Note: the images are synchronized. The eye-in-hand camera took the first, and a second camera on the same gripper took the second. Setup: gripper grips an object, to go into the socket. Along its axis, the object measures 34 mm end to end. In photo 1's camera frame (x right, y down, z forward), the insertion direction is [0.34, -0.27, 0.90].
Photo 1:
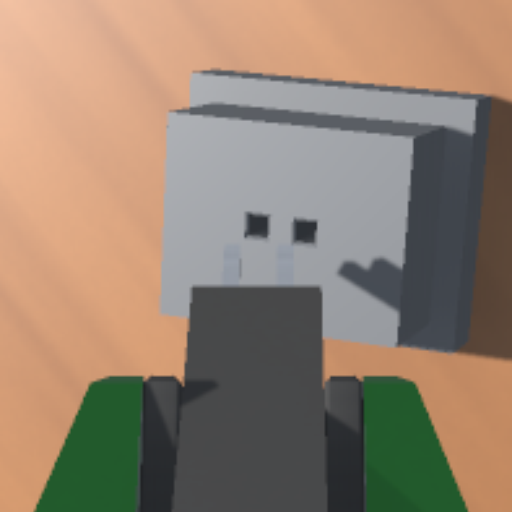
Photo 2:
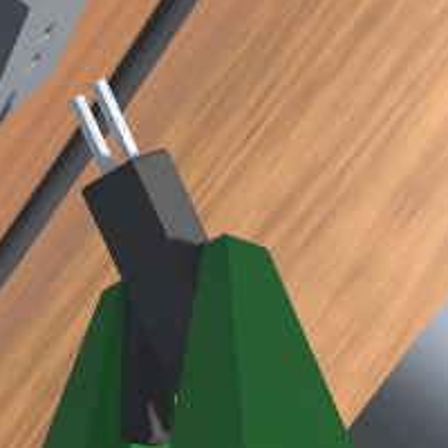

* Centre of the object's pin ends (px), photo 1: [259, 251]
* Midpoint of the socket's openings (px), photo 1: [281, 229]
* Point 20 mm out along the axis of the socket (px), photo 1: [164, 278]
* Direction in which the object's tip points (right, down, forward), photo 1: [0.00, -0.61, 0.79]
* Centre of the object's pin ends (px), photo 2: [86, 90]
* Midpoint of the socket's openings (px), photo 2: [42, 46]
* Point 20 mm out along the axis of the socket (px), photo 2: [220, 180]
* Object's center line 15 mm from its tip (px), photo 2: [156, 241]
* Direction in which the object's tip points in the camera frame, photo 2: [-0.42, -0.91, -0.06]
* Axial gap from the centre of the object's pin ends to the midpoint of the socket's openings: 5.5 mm
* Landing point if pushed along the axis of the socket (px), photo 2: [36, 53]
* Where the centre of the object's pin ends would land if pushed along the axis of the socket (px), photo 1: [287, 239]
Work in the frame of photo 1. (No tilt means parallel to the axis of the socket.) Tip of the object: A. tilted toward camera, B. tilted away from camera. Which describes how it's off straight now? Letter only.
B
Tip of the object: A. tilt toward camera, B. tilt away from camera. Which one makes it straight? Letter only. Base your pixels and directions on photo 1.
A
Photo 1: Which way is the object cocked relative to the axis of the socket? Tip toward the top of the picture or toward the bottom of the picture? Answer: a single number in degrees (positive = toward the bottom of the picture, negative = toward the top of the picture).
-27
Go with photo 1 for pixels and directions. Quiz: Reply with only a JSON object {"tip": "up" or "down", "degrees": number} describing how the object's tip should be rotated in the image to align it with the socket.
{"tip": "down", "degrees": 27}
